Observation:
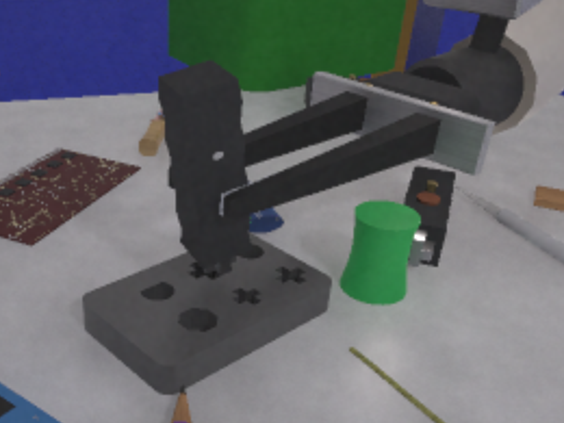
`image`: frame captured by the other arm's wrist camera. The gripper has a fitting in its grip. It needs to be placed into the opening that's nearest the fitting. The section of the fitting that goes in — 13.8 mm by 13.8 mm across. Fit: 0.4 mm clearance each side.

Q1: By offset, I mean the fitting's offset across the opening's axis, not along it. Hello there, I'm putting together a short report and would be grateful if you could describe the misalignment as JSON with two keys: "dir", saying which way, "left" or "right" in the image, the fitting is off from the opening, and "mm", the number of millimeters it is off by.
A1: {"dir": "right", "mm": 5}

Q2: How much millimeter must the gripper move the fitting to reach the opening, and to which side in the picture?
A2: 5 mm to the left

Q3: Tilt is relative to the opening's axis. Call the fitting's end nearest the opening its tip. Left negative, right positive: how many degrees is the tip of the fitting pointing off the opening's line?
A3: 7.4°

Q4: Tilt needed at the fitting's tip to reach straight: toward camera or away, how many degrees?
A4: Toward, 8.8°

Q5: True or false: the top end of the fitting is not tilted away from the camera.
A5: True

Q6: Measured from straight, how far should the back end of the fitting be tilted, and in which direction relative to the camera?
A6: 8.8°, away from the camera

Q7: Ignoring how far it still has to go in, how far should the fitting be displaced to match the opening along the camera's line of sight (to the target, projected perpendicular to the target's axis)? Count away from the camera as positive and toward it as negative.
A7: +6 mm

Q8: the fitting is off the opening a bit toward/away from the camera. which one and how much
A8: toward, 6 mm

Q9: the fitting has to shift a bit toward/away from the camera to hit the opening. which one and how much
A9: away, 6 mm
